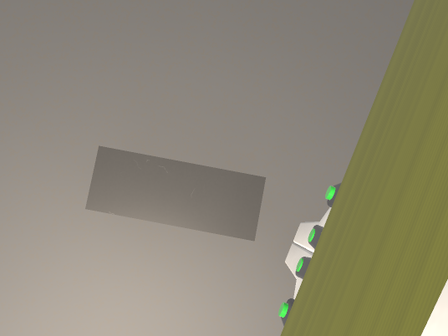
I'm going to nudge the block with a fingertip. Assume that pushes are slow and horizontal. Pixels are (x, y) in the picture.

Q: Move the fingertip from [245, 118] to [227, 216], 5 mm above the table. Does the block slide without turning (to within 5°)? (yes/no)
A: no
